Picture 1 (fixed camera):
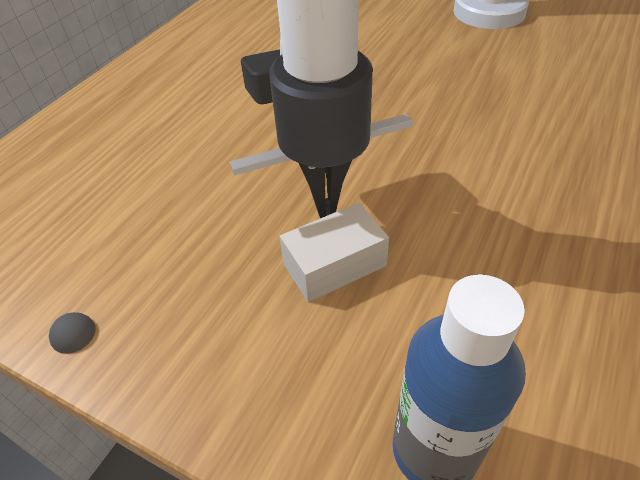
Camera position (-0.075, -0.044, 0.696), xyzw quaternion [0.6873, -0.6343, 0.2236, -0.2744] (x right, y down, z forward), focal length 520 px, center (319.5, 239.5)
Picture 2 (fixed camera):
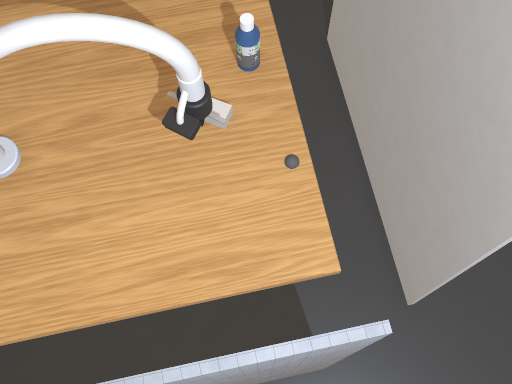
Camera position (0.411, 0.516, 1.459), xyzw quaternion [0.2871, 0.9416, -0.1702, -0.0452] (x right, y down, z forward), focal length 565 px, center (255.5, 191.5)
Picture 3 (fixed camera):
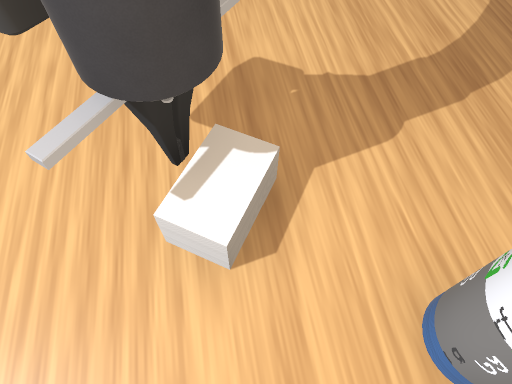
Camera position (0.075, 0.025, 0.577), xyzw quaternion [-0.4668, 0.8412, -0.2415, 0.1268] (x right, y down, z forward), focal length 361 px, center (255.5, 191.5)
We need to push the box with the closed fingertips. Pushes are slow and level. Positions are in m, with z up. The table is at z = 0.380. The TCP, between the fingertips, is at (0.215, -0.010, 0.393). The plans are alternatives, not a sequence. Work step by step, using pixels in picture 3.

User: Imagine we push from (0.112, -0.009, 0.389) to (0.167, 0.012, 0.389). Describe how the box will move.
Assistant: Center of mass: (222, 194)
Path: (269, 301) to (184, 238)
Looking along the push, its line passes 0.032 m left of the center of mass.
Pushing on the left turns it clockwise.
Answer: It slides, and turns clockwise by about 35° (seen from above).

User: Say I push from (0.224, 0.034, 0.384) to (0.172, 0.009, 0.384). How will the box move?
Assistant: Center of mass: (222, 194)
Path: (113, 187) to (187, 232)
Looking along the push, its line passes 0.027 m right of the center of mass.
Pushing on the right turns it counterclockwise.
Answer: It slides, and turns counterclockwise by about 20° (seen from above).

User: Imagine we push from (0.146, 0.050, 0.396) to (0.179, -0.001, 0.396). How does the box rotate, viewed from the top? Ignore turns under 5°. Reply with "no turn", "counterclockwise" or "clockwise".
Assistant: Center of mass: (222, 194)
Path: (132, 302) to (193, 205)
Looking along the push, its line passes 0.012 m left of the center of mass.
Pushing on the left turns it clockwise.
Answer: clockwise

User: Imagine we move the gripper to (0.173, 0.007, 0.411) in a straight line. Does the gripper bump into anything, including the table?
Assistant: Path of the gripper's tip: (180, 159) to (182, 206)
Height above the table: 0.013 m to 0.031 m
After 0.022 m, a finger hits the box at (190, 160).
Answer: Yes

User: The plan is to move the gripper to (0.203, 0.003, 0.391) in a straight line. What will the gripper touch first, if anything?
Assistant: Path of the gripper's tip: (180, 159) to (171, 183)
Height above the table: 0.013 m to 0.011 m
Nothing is in the way.
Answer: Nothing

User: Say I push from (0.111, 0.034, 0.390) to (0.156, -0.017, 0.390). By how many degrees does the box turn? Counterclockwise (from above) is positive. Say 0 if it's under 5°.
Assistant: Center of mass: (222, 194)
Path: (195, 349) to (238, 227)
Looking along the push, its line passes 0.015 m right of the center of mass.
Pushing on the right turns it counterclockwise.
Answer: 19
